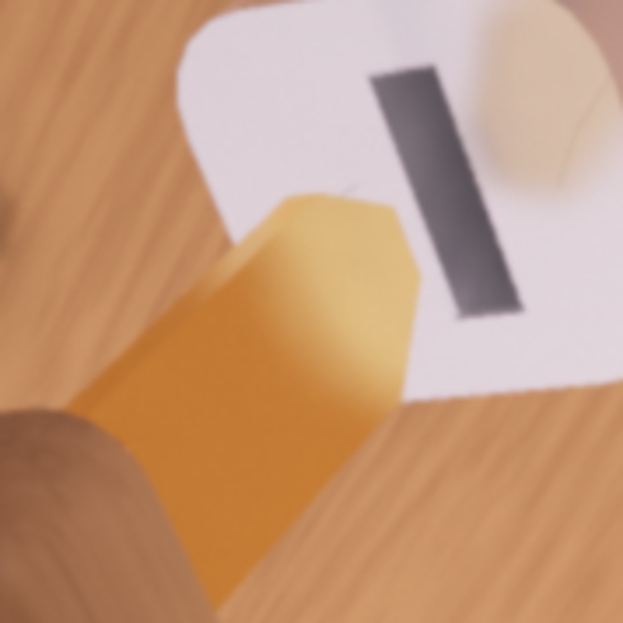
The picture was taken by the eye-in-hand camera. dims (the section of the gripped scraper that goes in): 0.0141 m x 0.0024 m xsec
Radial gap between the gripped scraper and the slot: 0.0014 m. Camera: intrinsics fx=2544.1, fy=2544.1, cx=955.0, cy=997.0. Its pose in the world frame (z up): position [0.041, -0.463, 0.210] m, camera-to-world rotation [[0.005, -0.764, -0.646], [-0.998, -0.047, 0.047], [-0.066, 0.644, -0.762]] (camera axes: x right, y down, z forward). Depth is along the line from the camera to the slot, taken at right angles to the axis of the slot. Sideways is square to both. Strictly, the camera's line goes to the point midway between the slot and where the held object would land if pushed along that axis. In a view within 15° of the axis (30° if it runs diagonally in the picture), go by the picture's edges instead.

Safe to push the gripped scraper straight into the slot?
Yes. It's lined up and straight, so slide it straight in.
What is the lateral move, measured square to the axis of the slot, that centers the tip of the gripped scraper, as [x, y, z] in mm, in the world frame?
[0.0, 0.0, 0.0]
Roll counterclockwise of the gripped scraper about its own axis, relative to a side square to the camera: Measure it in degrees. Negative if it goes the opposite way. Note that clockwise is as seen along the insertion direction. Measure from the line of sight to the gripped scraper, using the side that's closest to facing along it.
-31
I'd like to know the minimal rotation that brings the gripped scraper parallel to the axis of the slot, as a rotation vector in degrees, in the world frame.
[0, 0, 0]
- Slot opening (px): (444, 196)
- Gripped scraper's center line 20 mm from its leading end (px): (257, 392)
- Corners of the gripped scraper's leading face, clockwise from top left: (379, 207), (394, 205), (422, 276), (407, 277)
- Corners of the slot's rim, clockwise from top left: (364, 79), (432, 69), (520, 308), (455, 315)
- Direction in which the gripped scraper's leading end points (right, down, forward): [0.28, -0.66, 0.70]
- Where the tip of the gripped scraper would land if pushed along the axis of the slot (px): (444, 196)
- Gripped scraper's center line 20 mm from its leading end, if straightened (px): (257, 392)
